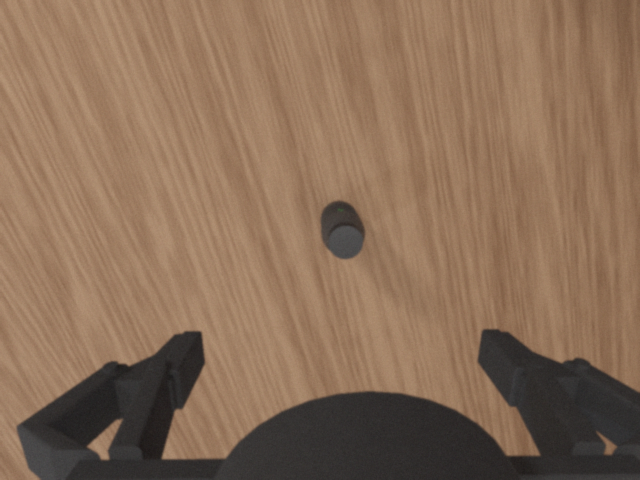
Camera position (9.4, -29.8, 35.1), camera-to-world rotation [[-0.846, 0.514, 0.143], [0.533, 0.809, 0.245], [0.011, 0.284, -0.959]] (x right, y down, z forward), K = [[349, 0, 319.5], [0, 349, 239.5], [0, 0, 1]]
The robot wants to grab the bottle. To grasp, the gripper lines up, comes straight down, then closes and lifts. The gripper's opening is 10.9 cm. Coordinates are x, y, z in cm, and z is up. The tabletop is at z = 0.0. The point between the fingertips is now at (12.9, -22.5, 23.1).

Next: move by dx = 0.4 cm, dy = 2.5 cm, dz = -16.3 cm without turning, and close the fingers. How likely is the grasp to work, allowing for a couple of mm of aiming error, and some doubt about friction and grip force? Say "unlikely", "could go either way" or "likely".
unlikely

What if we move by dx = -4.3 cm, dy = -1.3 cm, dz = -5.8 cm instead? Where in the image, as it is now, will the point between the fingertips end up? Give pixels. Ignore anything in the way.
(390, 226)

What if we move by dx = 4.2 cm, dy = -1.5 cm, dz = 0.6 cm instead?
(230, 376)

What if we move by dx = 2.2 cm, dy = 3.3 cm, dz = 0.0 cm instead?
(337, 428)

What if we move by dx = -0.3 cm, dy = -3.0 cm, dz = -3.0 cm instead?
(310, 257)

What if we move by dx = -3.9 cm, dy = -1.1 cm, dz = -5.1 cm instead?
(389, 236)

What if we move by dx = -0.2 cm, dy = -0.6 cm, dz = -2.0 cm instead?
(336, 309)

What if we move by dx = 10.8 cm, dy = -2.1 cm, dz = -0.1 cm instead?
(100, 428)

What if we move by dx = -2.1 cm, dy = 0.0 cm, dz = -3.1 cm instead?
(375, 288)
